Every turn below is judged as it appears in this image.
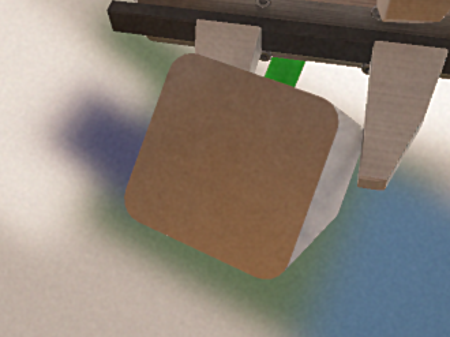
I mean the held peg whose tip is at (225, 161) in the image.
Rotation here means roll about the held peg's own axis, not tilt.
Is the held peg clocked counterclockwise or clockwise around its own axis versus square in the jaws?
Clockwise
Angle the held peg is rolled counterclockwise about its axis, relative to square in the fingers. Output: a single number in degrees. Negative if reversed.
-12
